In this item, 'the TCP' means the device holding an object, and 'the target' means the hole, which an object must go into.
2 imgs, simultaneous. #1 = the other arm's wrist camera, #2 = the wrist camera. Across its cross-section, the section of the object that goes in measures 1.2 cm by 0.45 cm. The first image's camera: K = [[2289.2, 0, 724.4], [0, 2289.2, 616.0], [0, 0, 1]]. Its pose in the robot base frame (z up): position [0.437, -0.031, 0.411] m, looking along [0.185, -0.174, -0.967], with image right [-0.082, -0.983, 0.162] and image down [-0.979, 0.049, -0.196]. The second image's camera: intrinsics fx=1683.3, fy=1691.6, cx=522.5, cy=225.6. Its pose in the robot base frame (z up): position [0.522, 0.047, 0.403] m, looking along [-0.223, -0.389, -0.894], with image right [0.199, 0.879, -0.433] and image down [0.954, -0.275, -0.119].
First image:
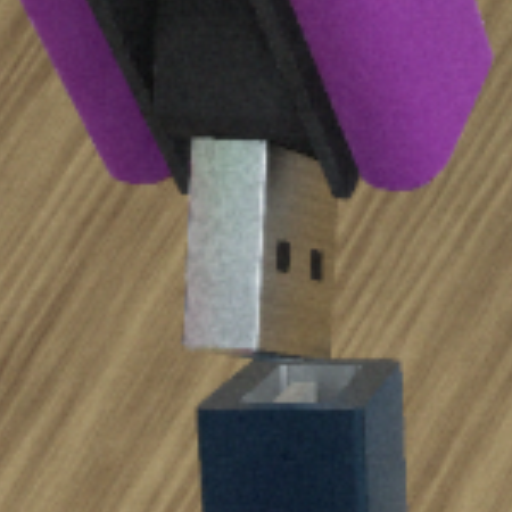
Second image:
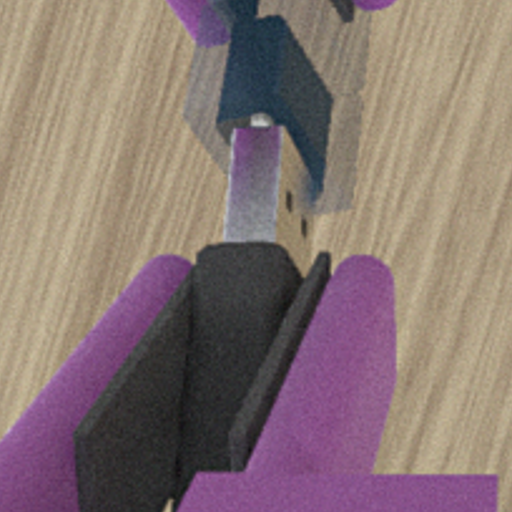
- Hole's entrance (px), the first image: [304, 382]
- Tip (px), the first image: [259, 357]
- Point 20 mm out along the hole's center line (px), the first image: [286, 38]
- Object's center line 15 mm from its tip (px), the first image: [270, 98]
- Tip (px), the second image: [276, 157]
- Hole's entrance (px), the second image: [270, 162]
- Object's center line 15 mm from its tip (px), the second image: [263, 315]
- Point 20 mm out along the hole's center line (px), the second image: [244, 349]
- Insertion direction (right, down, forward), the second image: [0.02, -0.80, 0.60]
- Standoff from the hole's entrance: 2 mm
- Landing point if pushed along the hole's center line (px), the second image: [278, 140]
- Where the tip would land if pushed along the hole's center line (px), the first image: [261, 390]
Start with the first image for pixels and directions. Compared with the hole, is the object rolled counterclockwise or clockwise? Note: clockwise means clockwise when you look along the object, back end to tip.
Clockwise
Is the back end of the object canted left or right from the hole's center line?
Right
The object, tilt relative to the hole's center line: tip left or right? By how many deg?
Left, 6°
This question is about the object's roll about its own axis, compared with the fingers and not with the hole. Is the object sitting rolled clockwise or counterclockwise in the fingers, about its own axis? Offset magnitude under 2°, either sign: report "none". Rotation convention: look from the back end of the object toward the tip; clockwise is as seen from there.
Counterclockwise
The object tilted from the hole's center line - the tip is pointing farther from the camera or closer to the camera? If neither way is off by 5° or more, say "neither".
Closer
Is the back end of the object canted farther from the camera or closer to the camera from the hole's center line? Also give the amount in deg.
Farther, 11°
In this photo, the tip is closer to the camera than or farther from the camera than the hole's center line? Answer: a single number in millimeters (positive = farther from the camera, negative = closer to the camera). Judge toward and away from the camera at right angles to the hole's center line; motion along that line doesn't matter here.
-2
